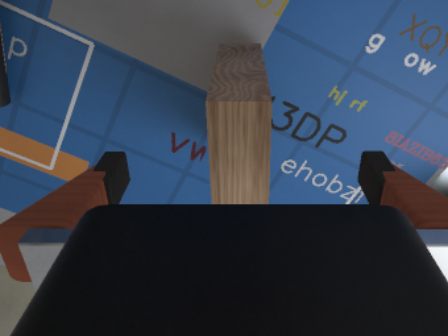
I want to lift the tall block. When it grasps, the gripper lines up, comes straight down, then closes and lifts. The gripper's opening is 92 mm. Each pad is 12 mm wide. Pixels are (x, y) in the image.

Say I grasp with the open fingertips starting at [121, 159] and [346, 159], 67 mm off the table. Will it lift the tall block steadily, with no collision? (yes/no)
yes
